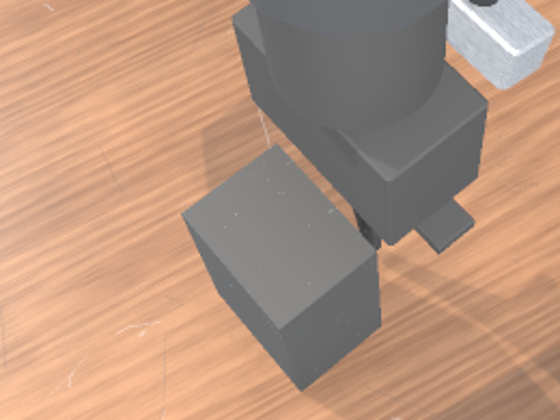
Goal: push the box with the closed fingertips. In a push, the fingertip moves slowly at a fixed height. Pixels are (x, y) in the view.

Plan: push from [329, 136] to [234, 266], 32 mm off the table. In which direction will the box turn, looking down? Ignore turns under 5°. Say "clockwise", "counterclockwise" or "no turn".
counterclockwise
